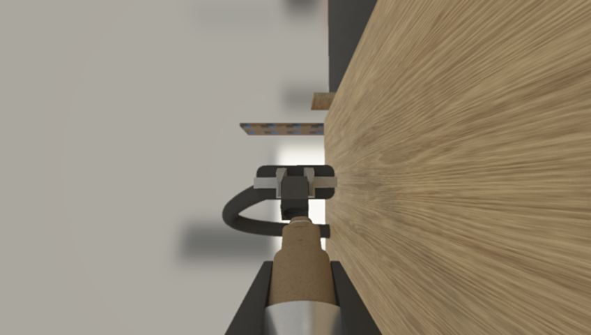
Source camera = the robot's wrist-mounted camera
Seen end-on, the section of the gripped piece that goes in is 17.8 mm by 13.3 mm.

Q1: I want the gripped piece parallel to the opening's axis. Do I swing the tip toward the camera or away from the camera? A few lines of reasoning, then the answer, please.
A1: Tip at [300, 222]
50 mm back along its center line: [302, 290]
If it were straight, that would be at [302, 296]
The difference has a component of 5.1 px toward the camera
At about 0.64 px/mm, that's 5.1 / 0.64 = 8.0 mm
Its back end leans asin(8.0 / 50) = 9° that way, so its tip points away from the camera
So: toward
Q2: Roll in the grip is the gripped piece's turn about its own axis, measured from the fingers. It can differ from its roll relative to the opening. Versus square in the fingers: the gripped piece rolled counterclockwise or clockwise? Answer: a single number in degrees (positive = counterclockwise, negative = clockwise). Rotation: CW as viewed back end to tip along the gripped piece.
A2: 4
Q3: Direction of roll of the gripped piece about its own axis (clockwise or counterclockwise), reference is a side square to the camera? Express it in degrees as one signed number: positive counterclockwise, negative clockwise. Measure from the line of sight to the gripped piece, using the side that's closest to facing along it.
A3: 4
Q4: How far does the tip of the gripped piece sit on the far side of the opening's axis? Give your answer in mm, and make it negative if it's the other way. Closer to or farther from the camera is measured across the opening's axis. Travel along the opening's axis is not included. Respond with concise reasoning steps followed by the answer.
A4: Tip at [300, 222], opening at [294, 213]
Gap along the axis ≈ 8.1 mm
Pushed straight in, it lands at [300, 213]
Its miss has a component of 0.2 px toward the camera
Scale that way ≈ 0.78 px/mm
Offset = 0.2 / 0.78 = 0.3 mm
So: -0.3
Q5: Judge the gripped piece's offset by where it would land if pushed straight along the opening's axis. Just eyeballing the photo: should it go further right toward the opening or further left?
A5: It should go further left.
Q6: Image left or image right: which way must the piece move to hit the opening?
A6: Image left
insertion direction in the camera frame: [0.02, -0.65, 0.76]
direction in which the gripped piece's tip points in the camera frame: [0.02, -0.52, 0.85]
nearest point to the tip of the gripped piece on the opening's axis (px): [294, 222]
